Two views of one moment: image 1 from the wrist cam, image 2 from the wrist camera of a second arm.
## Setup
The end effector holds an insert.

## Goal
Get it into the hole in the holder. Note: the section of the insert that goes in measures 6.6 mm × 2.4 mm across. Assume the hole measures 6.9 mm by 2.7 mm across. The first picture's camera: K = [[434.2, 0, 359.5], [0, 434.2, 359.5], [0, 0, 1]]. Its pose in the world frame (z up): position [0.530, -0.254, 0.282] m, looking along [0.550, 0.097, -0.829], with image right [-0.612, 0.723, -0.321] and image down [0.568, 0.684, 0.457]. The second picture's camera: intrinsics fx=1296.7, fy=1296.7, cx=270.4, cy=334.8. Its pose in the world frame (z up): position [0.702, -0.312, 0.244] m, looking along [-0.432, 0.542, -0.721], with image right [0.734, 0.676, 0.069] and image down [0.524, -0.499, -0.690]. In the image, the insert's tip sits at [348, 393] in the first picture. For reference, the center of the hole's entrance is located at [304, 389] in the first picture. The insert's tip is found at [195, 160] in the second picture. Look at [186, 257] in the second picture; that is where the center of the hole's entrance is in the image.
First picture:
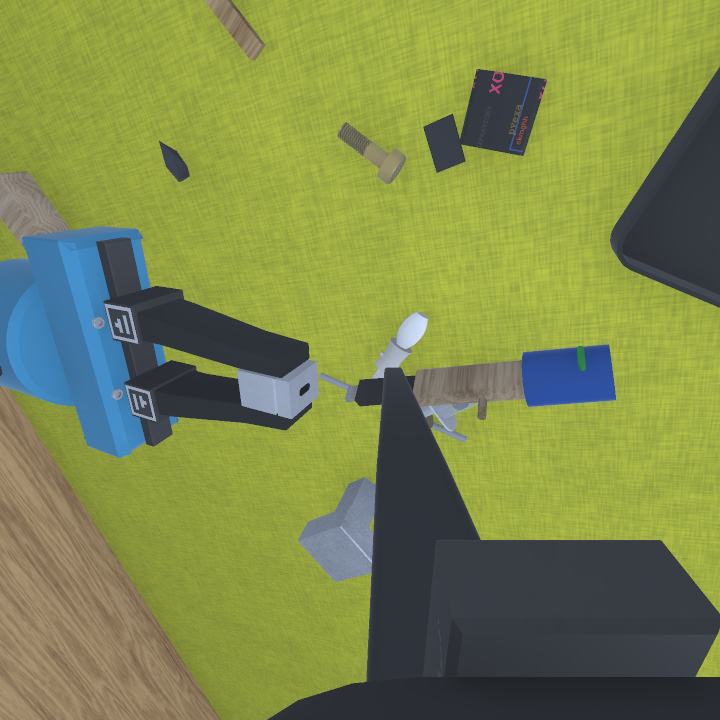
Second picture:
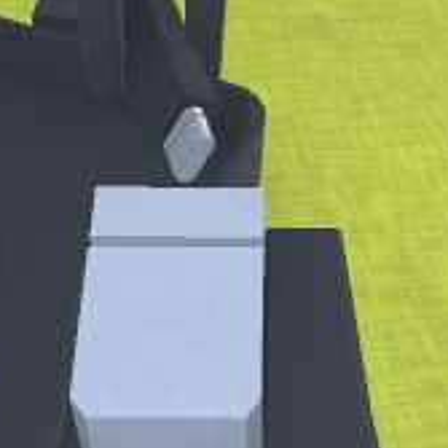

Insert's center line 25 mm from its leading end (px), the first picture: [411, 388]
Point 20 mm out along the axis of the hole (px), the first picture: [352, 400]
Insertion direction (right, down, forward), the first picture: [-0.90, -0.17, 0.39]
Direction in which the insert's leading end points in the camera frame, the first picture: [-0.87, 0.11, 0.49]
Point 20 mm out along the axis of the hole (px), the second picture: [196, 112]
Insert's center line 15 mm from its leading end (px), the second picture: [161, 70]
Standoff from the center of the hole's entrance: 16 mm
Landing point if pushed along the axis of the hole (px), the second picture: [187, 280]
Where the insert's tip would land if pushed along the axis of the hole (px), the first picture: [309, 385]

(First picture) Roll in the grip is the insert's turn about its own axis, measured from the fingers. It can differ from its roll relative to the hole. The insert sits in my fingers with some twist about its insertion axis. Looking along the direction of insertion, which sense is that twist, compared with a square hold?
Counterclockwise

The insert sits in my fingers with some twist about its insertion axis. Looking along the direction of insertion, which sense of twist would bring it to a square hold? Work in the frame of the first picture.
Clockwise

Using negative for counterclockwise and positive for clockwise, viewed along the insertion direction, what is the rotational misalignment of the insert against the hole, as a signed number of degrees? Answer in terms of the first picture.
-31°

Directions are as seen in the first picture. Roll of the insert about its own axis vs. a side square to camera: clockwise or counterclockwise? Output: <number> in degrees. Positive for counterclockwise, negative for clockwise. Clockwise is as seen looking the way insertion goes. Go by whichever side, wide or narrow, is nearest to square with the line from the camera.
-35

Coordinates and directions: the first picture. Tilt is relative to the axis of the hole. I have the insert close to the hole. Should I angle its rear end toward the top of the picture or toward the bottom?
Bottom

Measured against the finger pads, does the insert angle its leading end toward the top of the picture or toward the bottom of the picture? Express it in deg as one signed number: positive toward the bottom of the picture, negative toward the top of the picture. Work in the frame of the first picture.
17

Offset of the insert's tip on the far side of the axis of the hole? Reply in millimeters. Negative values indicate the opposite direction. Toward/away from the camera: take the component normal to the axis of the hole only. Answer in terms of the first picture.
3

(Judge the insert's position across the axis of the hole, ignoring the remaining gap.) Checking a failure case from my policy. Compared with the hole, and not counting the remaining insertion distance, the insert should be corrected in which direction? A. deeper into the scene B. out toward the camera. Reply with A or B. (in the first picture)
B

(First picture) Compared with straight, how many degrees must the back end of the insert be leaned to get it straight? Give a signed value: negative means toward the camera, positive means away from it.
+9°

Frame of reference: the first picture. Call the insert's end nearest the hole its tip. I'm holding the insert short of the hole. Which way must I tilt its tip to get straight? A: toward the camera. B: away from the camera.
A

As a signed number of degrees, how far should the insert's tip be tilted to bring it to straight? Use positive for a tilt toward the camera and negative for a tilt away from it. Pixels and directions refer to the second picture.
-3°

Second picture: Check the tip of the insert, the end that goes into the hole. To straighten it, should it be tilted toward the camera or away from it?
Away from it

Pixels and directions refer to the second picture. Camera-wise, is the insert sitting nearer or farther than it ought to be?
farther

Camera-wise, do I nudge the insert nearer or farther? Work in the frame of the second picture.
nearer
